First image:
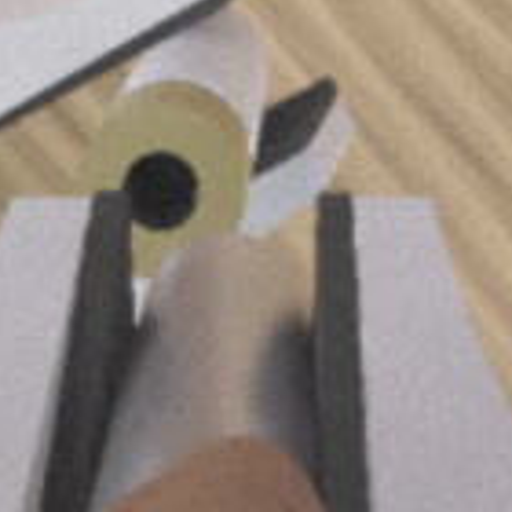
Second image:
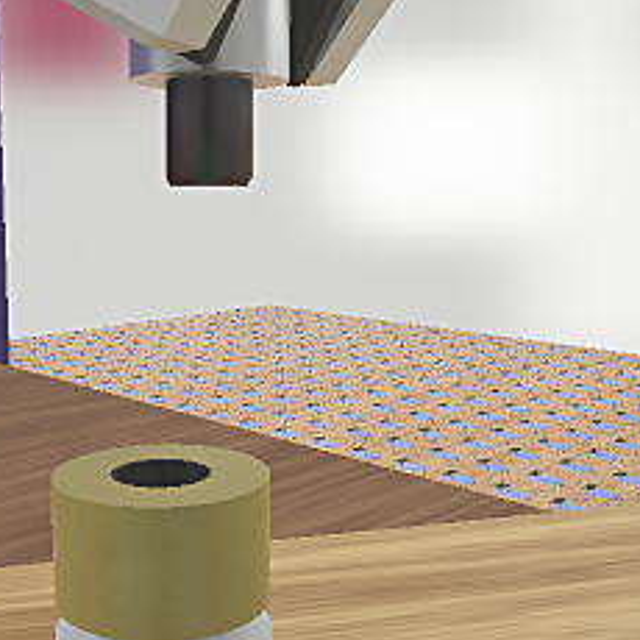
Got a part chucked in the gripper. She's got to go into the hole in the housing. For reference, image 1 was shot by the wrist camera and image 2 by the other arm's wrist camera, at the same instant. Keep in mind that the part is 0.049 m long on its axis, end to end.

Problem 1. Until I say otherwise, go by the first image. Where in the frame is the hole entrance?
(160, 191)
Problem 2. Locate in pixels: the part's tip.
(230, 275)
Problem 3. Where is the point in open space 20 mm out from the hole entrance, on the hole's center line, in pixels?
(115, 310)
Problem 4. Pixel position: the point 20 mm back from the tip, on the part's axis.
(213, 455)
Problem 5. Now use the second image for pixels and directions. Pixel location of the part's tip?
(208, 186)
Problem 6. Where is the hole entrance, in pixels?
(161, 472)
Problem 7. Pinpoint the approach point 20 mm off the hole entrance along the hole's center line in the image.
(154, 108)
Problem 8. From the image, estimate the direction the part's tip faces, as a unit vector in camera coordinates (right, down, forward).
[-0.01, 1.00, 0.09]
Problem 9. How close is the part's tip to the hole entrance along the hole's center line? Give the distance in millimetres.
15.8 mm
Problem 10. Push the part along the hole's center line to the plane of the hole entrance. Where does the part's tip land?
(211, 446)
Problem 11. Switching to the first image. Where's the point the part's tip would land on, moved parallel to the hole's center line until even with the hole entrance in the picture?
(246, 187)
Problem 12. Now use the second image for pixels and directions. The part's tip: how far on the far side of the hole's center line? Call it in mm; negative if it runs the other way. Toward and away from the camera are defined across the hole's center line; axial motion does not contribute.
5.4
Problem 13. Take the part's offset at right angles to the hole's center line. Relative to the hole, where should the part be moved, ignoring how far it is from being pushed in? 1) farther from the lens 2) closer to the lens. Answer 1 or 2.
2
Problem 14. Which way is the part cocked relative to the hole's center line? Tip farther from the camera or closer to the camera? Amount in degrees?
Closer, 2°
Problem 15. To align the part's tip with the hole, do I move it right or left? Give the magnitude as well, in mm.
Left, 3.0 mm
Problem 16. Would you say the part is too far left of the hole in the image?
No
